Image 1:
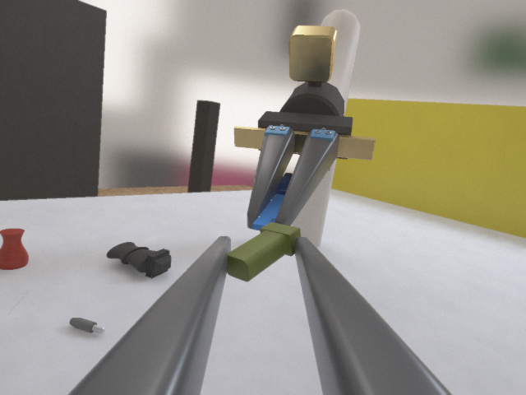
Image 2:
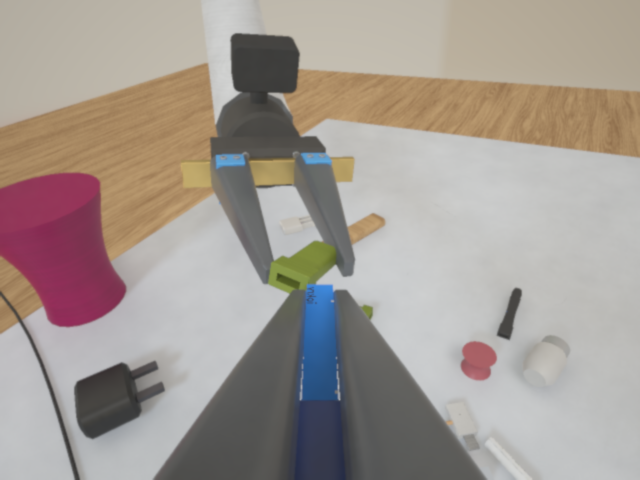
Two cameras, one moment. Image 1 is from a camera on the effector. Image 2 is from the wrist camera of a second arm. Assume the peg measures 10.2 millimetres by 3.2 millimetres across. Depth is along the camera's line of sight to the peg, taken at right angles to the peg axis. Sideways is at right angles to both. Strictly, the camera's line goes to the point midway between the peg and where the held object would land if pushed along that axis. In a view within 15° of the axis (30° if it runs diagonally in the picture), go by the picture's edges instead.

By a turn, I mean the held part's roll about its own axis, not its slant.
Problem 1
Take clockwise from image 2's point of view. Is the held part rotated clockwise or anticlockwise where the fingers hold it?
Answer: Clockwise
